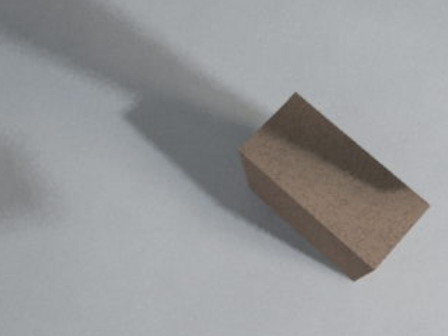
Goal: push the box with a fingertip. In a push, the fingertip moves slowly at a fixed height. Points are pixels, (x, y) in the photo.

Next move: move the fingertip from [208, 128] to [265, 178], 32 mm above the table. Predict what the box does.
It slides, and turns counterclockwise by about 5° (seen from above).
